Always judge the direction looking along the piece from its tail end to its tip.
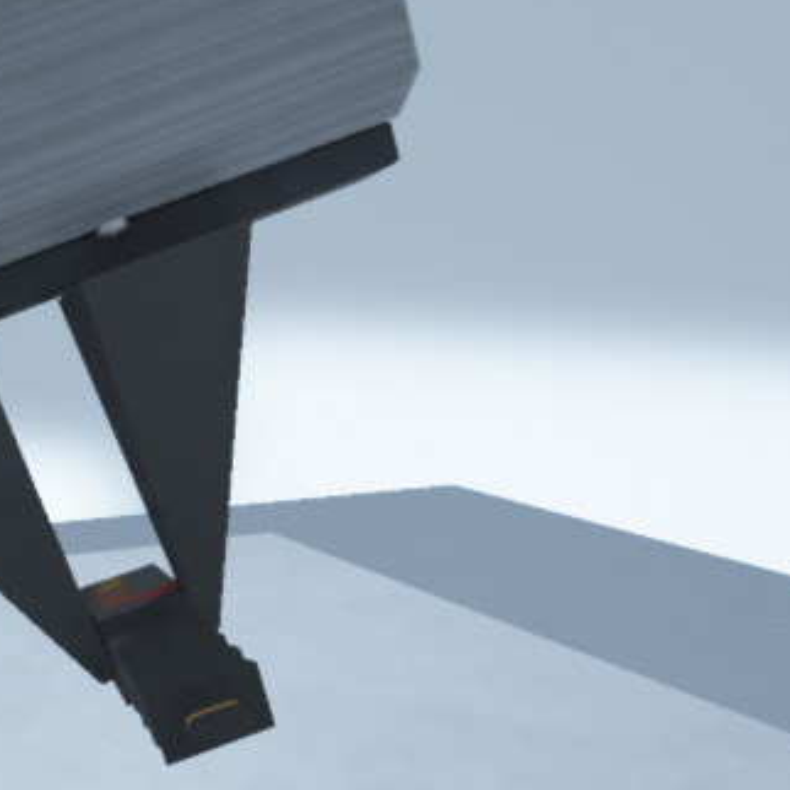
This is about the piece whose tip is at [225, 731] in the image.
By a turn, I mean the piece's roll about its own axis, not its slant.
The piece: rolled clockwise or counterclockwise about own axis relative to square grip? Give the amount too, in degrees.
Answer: Counterclockwise, 4°
